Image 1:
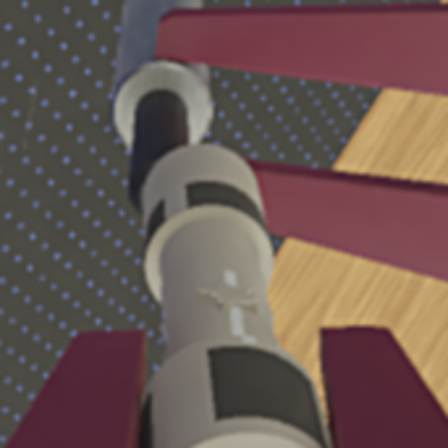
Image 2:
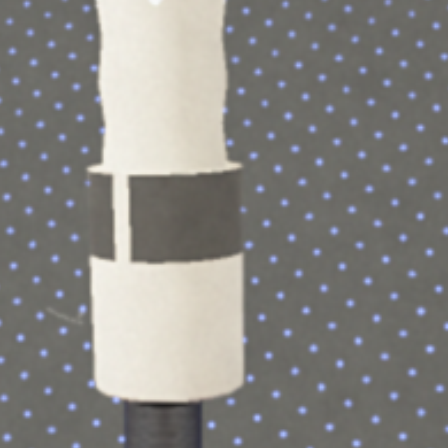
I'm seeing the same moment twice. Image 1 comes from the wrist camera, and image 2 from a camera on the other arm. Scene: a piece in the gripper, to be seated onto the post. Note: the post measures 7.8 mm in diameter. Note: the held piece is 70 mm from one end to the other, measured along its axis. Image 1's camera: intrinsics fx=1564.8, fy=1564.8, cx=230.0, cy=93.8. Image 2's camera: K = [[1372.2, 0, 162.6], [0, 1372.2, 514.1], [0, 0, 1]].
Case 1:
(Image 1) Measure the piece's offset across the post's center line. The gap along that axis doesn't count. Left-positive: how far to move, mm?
4.9 mm
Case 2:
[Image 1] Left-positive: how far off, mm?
-4.9 mm
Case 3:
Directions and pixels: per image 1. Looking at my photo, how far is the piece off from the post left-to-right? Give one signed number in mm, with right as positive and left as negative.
+4.9 mm
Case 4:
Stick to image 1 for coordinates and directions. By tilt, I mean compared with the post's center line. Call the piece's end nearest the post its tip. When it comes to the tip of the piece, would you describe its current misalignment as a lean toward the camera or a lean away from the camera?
Toward
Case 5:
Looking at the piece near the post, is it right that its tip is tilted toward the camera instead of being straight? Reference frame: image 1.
Yes
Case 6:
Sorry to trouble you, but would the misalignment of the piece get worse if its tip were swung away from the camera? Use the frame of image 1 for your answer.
No
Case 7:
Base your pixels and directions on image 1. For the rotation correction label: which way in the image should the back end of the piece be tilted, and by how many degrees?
Left, 2°
